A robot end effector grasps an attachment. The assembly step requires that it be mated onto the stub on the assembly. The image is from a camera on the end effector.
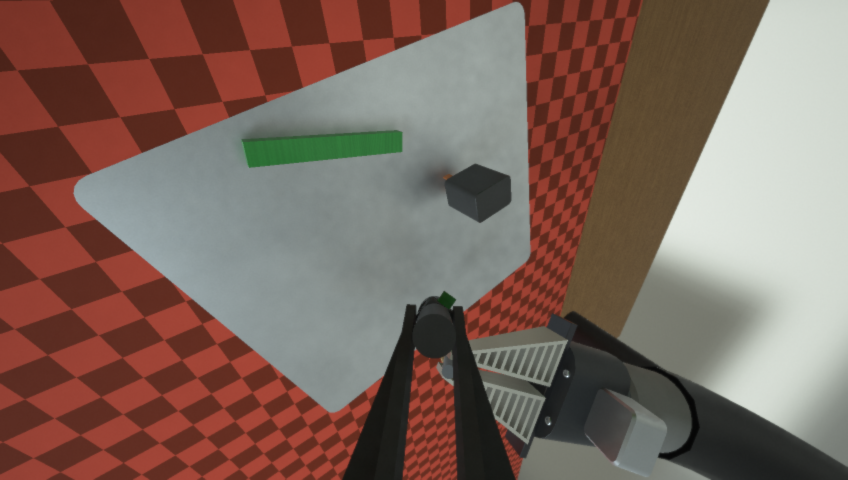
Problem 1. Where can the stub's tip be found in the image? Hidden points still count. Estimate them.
(448, 372)
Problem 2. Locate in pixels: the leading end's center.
(434, 311)
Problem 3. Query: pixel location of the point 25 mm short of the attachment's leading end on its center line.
(434, 318)
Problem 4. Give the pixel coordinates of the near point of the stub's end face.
(450, 365)
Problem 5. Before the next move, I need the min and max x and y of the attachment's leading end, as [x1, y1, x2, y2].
[419, 295, 450, 327]
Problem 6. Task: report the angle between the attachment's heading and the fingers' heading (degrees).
33
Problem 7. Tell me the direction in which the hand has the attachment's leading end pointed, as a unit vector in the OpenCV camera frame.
[0.04, 0.11, 0.99]
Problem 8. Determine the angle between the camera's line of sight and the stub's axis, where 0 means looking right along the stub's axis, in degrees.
22
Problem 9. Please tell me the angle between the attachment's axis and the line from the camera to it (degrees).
7
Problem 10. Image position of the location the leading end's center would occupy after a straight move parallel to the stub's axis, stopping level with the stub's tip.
(436, 308)
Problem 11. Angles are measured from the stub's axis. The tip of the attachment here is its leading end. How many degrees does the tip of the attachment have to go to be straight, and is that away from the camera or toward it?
5°, toward the camera
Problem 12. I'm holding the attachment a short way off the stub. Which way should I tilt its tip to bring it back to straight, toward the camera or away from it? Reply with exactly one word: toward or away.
toward
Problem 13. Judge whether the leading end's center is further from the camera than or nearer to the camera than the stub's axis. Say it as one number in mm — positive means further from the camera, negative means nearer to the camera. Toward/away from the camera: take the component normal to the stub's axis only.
-33.8
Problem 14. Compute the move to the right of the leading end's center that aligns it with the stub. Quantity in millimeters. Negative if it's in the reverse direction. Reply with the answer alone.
15.6
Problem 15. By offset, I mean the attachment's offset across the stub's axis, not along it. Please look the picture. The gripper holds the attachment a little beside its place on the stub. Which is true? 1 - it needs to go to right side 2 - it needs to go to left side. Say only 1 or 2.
1
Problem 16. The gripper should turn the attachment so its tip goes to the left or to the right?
So the tip goes to the right.
